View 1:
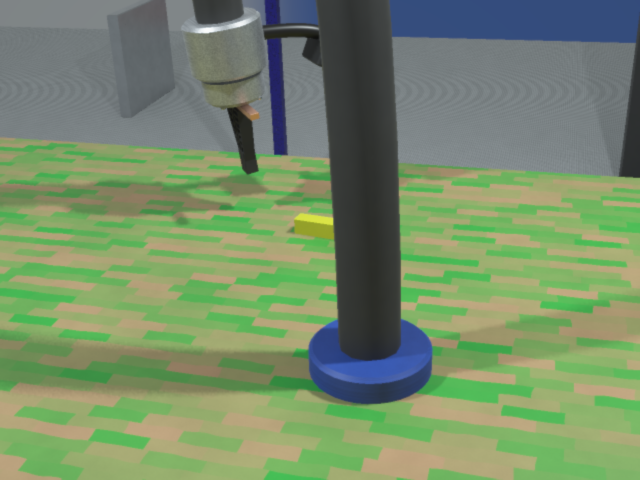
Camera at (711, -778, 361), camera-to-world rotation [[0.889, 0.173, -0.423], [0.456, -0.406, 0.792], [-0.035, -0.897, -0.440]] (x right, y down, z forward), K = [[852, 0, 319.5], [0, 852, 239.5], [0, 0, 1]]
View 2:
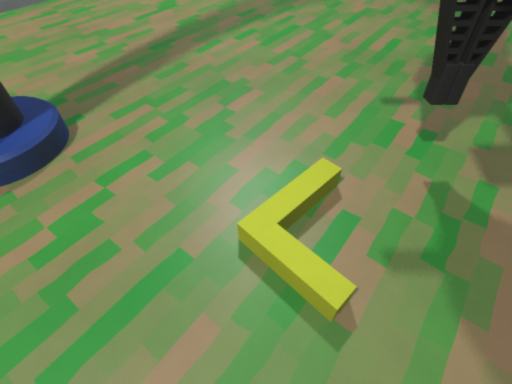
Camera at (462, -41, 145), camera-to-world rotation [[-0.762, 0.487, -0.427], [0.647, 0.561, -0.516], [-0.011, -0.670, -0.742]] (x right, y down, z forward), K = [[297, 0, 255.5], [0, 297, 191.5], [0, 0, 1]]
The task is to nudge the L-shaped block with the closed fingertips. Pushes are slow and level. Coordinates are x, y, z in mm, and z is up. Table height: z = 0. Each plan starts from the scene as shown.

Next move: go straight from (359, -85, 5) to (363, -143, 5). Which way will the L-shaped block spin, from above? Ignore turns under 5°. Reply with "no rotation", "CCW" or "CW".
CCW

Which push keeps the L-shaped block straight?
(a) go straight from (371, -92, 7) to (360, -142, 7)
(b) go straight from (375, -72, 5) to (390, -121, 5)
(b)

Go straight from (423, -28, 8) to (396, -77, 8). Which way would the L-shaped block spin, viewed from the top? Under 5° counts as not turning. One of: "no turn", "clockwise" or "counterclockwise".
no turn

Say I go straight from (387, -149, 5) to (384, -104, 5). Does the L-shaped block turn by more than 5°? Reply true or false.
false

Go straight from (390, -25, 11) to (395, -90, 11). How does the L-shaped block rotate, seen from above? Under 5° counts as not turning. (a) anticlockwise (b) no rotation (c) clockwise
c
